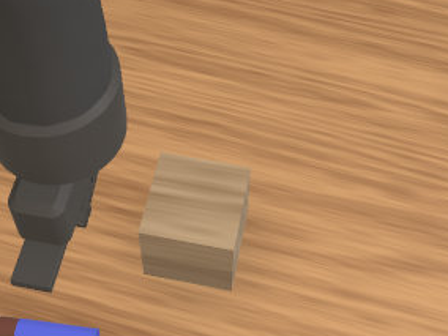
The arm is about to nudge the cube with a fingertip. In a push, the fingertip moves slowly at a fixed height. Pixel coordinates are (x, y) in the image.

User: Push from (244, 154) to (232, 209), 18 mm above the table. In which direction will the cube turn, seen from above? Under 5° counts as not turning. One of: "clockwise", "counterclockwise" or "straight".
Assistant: clockwise
